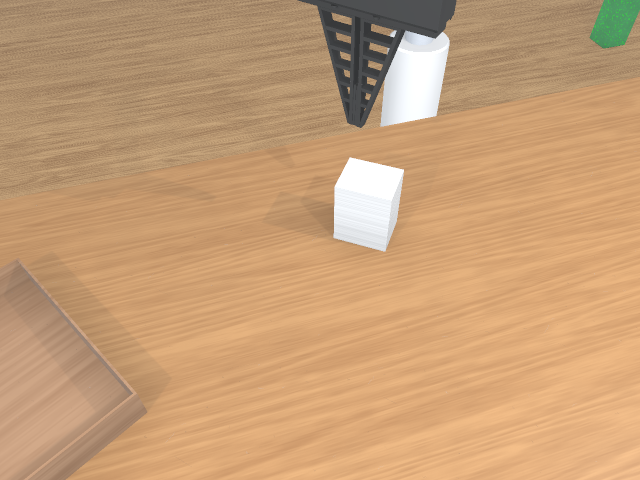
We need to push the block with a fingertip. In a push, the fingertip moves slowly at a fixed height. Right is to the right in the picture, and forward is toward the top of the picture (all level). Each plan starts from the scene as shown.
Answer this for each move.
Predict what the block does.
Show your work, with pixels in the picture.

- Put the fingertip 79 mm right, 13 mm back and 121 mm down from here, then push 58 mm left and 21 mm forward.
Center of mass: (367, 205)
Path: (429, 230) to (370, 215)
Looking along the push, its line passes 9 mm right of the center of mass.
Pushing on the right turns it counterclockwise.
Answer: It slides, and turns counterclockwise by about 40° (seen from above).

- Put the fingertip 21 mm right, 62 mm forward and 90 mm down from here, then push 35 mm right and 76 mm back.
Center of mass: (367, 205)
Path: (370, 158) to (411, 209)
Looking along the push, its line passes 31 mm left of the center of mass.
Pushing on the left turns it clockwise.
Answer: It slides, and turns clockwise by about 30° (seen from above).

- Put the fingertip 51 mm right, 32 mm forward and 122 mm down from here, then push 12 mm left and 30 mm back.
Center of mass: (367, 205)
Path: (397, 200) to (388, 220)
Looking along the push, its line passes 21 mm left of the center of mass.
Pushing on the left turns it clockwise.
Answer: It slides, and turns clockwise by about 15° (seen from above).

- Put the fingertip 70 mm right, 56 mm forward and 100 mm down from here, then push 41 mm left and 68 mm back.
Center of mass: (367, 205)
Path: (415, 169) to (382, 214)
Looking along the push, its line passes 18 mm left of the center of mass.
Pushing on the left turns it clockwise.
Answer: It slides, and turns clockwise by about 25° (seen from above).

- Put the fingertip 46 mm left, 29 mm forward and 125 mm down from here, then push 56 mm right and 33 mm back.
Center of mass: (367, 205)
Path: (306, 204) to (360, 226)
Looking along the push, its line passes 7 mm right of the center of mass.
Pushing on the right turns it counterclockwise.
Answer: It slides, and turns counterclockwise by about 15° (seen from above).

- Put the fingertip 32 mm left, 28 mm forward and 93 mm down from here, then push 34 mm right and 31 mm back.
Center of mass: (367, 205)
Path: (319, 182) to (354, 203)
Looking along the push, its line passes 12 mm right of the center of mass.
Pushing on the right turns it counterclockwise.
Answer: It slides, and turns counterclockwise by about 15° (seen from above).
